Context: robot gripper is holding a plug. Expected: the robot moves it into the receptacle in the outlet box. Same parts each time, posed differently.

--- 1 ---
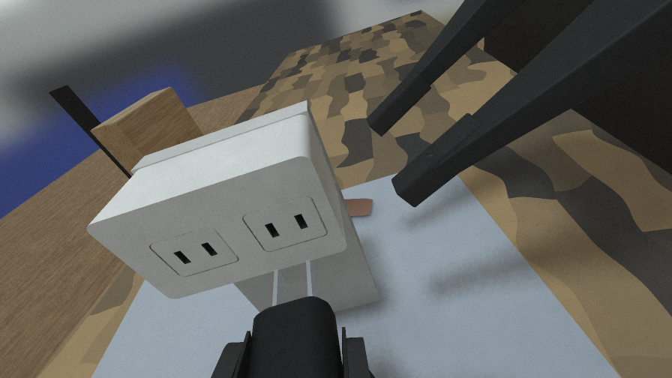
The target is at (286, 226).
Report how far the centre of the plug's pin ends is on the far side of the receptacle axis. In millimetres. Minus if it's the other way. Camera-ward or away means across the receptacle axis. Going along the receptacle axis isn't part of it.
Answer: 8.8
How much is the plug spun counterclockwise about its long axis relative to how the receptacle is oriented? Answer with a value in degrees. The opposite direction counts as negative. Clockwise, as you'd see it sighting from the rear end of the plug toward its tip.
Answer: -2.2
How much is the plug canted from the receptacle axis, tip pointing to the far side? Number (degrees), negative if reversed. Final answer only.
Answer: 1.0
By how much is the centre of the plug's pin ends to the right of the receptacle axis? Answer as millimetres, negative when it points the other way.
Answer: 3.9

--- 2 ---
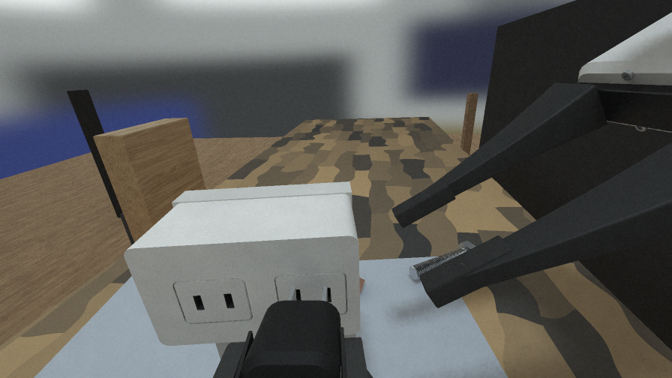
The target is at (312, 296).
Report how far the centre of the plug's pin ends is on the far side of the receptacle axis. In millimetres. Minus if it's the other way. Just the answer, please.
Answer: -4.2
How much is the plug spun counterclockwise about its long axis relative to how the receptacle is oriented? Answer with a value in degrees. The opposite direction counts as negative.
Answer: -1.7
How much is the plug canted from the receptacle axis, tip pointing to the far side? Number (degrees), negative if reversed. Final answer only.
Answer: 12.3
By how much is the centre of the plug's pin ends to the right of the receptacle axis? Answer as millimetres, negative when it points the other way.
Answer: -1.0

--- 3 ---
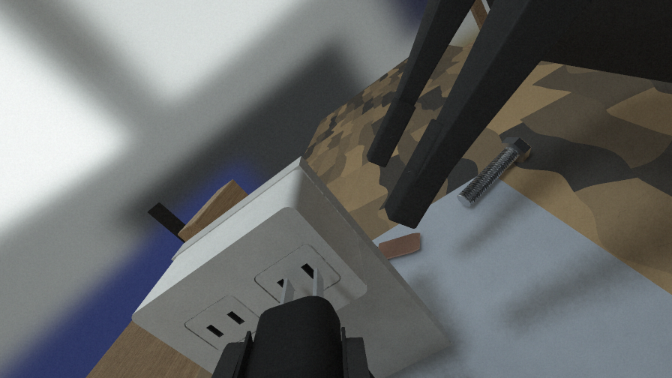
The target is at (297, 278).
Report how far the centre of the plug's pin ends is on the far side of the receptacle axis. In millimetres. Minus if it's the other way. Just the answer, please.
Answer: -2.7
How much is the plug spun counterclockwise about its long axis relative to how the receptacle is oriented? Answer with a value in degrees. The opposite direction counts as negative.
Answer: -15.1
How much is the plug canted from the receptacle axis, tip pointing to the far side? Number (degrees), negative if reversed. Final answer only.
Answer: 0.0
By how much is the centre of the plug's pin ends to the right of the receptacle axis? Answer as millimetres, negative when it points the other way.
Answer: 2.5

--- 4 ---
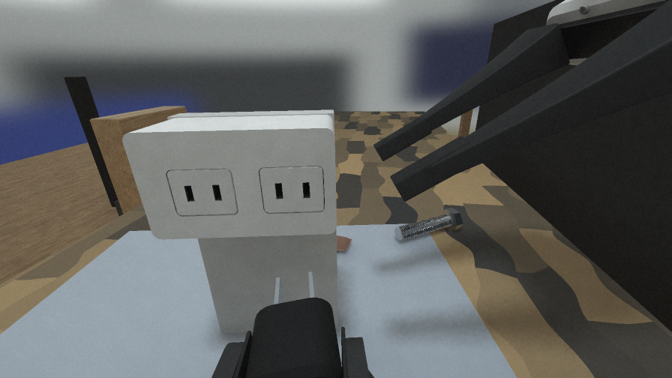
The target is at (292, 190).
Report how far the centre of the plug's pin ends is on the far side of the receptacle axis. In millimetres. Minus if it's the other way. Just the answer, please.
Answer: 24.3
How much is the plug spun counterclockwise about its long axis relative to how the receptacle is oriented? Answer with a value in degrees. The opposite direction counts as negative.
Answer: 5.0
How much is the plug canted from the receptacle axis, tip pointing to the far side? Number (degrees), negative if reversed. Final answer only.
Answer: 1.7
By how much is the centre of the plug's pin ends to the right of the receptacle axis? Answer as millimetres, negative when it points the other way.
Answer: 8.8

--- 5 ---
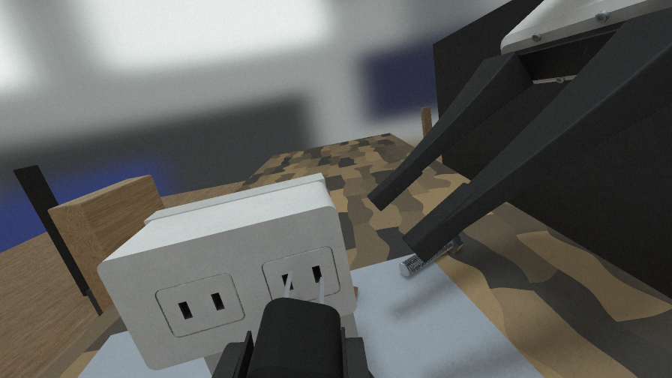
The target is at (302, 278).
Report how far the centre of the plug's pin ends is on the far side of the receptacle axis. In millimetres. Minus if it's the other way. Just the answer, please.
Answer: -2.4
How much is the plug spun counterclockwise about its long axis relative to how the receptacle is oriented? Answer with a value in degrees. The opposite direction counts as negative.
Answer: -26.2
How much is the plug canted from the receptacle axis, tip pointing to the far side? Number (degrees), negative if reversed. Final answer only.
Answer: -6.9
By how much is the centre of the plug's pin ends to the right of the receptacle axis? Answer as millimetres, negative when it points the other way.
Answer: 0.9

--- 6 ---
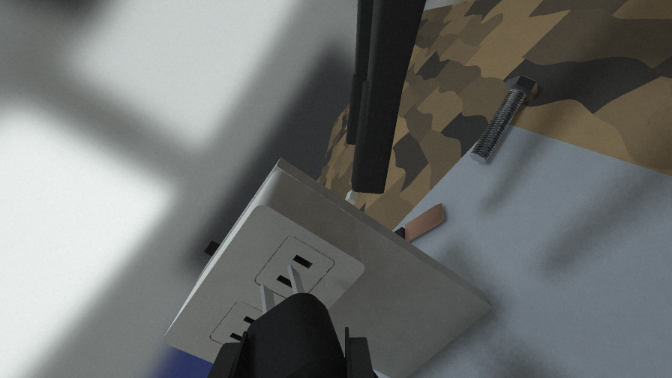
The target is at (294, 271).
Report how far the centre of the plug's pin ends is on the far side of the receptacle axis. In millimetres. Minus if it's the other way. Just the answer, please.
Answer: -1.7
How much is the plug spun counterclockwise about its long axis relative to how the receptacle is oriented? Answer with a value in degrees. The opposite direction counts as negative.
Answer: -22.8
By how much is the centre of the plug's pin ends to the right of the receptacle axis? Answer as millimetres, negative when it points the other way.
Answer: -5.2

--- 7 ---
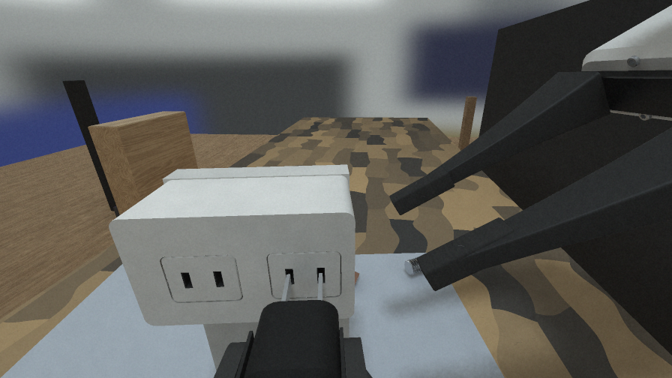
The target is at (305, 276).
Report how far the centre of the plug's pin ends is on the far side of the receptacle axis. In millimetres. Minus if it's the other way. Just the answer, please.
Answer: 0.0
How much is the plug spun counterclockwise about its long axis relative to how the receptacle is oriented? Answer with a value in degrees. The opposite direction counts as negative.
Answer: 0.0
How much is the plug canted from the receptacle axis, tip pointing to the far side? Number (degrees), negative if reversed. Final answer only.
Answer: 0.0
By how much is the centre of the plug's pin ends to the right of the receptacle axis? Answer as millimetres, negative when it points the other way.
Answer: 0.0

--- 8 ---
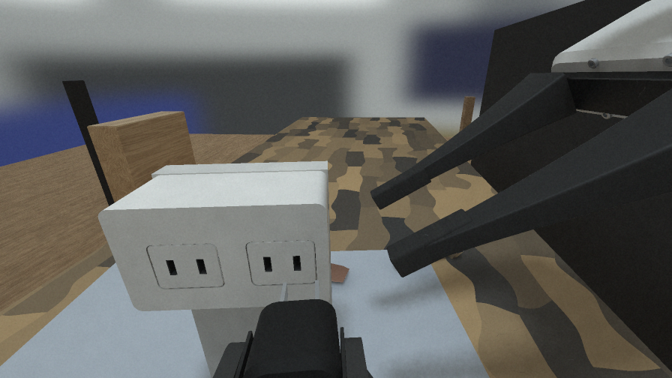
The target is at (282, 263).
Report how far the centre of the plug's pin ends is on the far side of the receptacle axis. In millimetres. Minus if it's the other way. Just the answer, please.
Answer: 1.4
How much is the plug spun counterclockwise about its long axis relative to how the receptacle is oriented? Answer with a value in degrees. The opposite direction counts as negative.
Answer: 0.0
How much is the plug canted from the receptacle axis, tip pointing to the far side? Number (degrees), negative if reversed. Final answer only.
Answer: 8.1
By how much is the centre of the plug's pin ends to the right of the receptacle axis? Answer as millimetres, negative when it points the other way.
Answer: 9.6
